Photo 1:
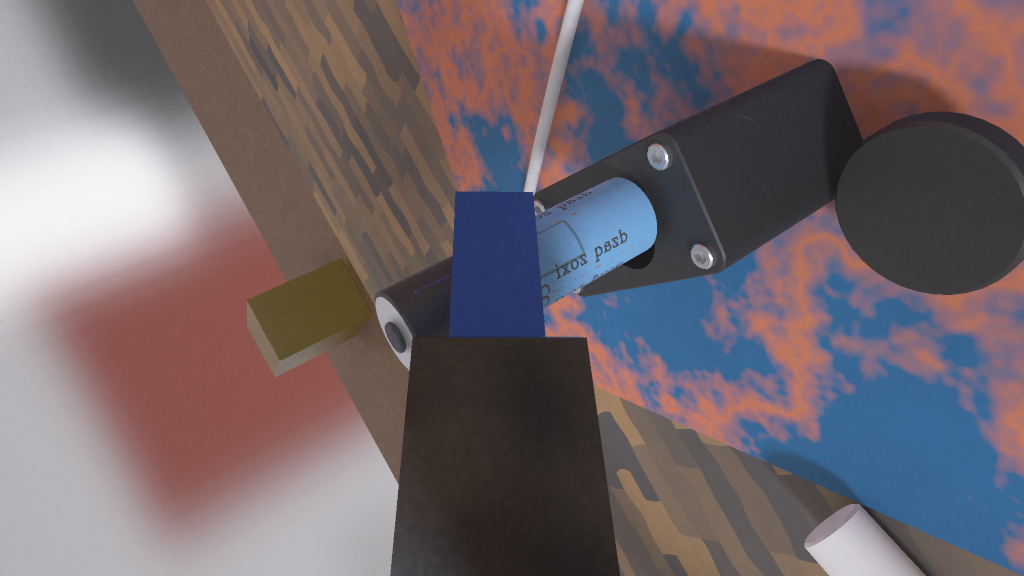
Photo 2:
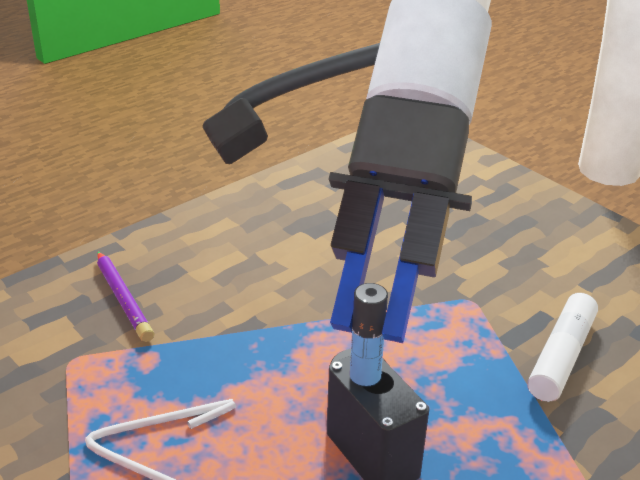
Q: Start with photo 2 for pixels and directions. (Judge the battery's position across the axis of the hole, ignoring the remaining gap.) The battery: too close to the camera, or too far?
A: Too far

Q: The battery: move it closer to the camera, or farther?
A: Closer

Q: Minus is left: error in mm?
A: -8 mm
